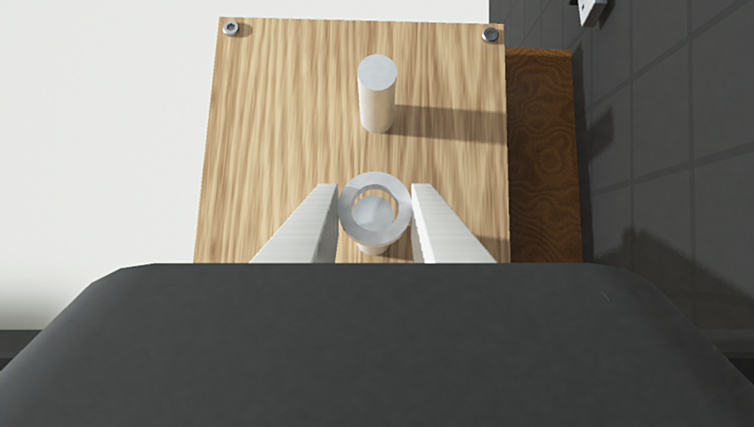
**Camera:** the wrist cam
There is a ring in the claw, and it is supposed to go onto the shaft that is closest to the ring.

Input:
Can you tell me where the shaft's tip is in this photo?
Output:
x=372, y=215
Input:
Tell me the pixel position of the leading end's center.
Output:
x=374, y=211
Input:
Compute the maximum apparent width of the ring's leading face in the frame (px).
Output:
72
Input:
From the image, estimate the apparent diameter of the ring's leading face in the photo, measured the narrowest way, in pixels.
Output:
70
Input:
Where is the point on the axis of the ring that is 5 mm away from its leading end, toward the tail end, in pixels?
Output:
x=374, y=207
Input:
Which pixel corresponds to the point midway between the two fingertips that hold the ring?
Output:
x=374, y=207
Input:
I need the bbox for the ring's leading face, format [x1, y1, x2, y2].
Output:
[339, 177, 410, 247]
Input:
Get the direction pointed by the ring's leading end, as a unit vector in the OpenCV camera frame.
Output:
[-0.01, 0.21, 0.98]
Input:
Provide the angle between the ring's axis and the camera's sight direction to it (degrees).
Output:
12
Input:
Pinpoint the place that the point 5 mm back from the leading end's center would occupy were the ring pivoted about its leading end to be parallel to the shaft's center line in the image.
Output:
x=374, y=207
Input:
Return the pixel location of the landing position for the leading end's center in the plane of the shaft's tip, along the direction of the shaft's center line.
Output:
x=374, y=214
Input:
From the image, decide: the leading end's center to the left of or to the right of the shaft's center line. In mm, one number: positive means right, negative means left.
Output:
0.6
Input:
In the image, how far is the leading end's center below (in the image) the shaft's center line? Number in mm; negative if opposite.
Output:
-0.4
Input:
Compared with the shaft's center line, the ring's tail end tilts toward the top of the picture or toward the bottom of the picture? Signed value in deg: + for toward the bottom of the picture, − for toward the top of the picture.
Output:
1
